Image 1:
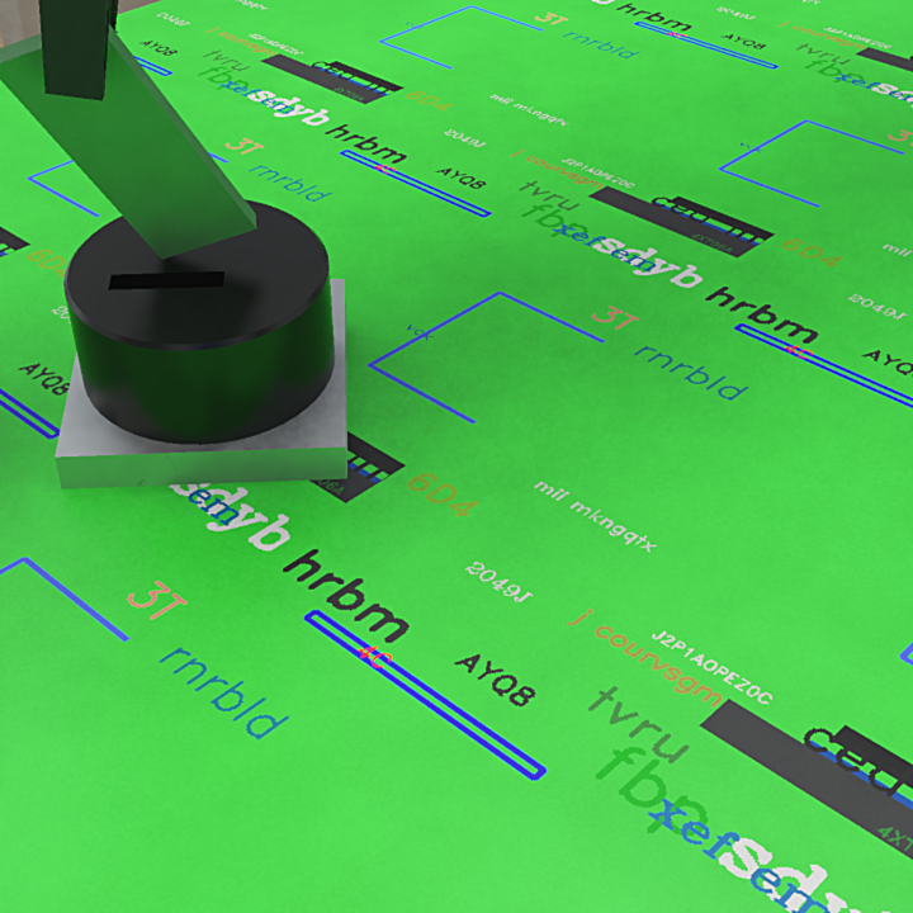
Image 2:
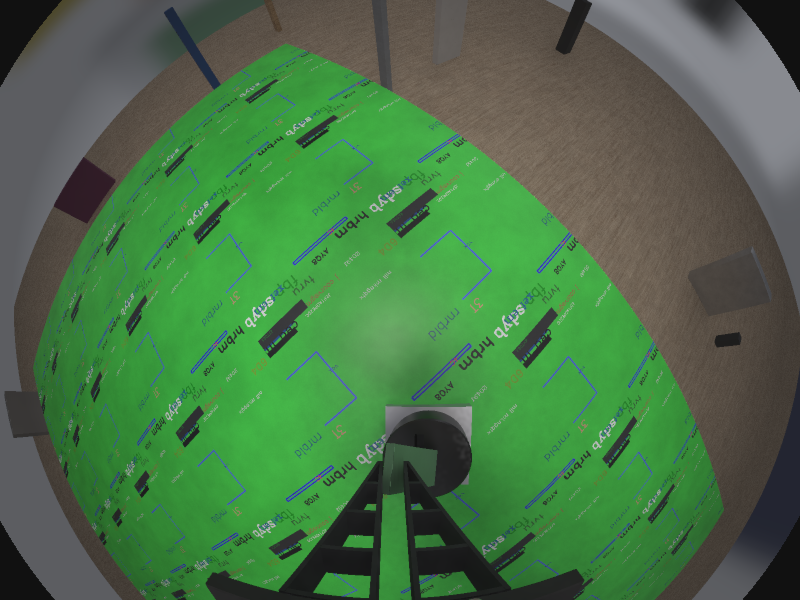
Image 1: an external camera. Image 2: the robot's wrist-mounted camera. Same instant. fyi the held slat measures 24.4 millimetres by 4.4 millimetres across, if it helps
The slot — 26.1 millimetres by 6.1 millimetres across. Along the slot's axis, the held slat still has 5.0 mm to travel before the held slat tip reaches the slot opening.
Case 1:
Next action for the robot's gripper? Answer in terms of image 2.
Swing the held slat's tail end 18° right and 21° away from the camera, pivoting on its tip. Move the held slat 10 mm left and 9 mm towards the camera. Then slide it straight in.
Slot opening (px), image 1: (166, 280)
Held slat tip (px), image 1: (209, 237)
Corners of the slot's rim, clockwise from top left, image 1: (111, 274), (224, 271), (223, 286), (108, 290)
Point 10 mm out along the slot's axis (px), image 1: (161, 244)
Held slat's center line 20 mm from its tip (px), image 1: (166, 186)
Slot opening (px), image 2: (419, 452)
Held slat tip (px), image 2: (432, 467)
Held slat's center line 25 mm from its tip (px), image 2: (420, 468)
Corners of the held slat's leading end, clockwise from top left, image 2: (431, 450), (437, 450), (434, 485), (428, 484)
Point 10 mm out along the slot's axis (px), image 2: (418, 457)
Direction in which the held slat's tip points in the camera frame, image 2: [0.40, 0.50, 0.77]
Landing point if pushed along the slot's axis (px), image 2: (432, 464)
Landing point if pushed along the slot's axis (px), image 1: (211, 255)
